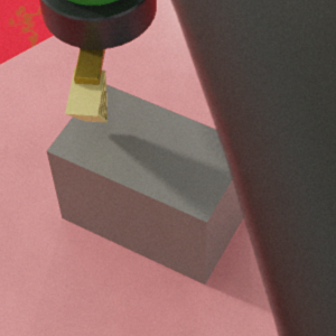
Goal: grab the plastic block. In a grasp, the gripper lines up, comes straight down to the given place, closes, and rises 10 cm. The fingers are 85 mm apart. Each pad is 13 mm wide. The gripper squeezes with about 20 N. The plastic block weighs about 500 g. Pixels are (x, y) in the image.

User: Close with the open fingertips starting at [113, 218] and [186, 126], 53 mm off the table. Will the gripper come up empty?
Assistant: No
